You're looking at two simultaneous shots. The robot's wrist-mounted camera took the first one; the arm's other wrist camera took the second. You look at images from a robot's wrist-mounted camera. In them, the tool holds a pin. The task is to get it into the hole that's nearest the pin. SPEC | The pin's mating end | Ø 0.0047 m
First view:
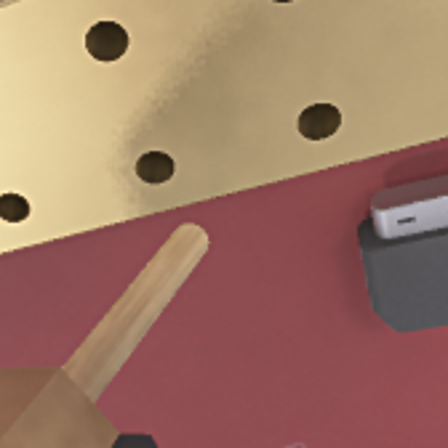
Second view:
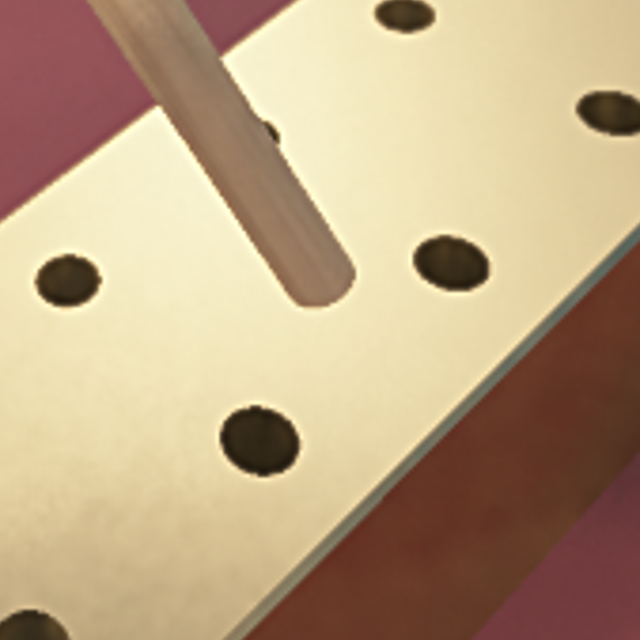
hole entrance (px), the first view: [155, 167]
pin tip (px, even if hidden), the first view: [191, 239]
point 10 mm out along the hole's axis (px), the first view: [152, 212]
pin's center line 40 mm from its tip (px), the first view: [62, 405]
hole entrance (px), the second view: [259, 440]
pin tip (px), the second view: [323, 284]
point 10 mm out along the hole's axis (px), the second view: [250, 350]
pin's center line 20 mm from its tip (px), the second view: [178, 64]
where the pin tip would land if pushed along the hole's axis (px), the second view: [331, 421]
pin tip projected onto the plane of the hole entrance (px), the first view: [193, 172]
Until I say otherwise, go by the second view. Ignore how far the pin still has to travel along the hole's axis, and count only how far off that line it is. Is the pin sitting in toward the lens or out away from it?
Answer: out
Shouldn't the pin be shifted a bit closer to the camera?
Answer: Yes
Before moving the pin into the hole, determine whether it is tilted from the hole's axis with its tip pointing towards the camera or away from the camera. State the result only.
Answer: towards
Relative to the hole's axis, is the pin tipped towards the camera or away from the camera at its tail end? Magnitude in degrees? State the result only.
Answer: away, 3.1°
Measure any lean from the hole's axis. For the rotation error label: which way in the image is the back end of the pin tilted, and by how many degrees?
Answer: Left, 22.2°
